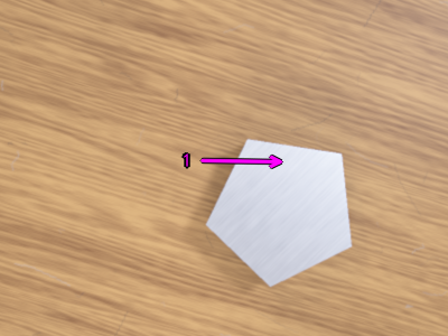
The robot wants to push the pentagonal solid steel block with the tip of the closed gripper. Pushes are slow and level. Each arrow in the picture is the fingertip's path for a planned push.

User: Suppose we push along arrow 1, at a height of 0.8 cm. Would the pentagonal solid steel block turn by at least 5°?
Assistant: Yes

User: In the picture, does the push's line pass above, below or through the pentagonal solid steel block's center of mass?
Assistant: Above it

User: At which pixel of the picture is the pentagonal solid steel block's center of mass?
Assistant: (281, 209)

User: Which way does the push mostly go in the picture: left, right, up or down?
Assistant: right

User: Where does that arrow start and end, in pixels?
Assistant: From (202, 160) to (280, 161)
